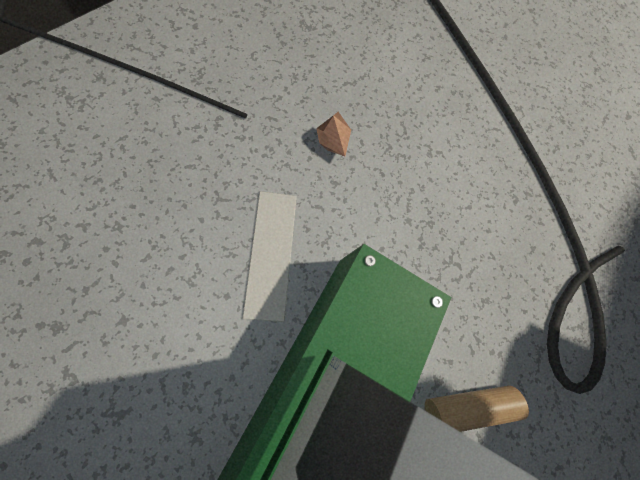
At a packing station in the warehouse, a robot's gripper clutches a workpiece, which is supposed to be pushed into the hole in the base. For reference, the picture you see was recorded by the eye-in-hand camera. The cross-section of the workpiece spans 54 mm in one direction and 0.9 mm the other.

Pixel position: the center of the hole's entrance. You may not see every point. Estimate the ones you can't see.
(291, 425)
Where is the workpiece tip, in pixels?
(294, 436)
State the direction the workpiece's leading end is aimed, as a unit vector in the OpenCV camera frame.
[-0.17, 0.27, 0.95]
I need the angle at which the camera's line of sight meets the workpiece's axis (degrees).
20
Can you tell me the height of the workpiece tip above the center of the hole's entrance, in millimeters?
8.0
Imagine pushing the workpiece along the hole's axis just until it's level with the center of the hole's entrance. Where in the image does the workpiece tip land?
(292, 426)
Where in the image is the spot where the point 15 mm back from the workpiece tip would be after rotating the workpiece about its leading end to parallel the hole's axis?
(299, 458)
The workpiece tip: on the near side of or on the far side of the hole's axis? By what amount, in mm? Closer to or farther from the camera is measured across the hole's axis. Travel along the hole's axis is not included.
0.3 mm to the far side
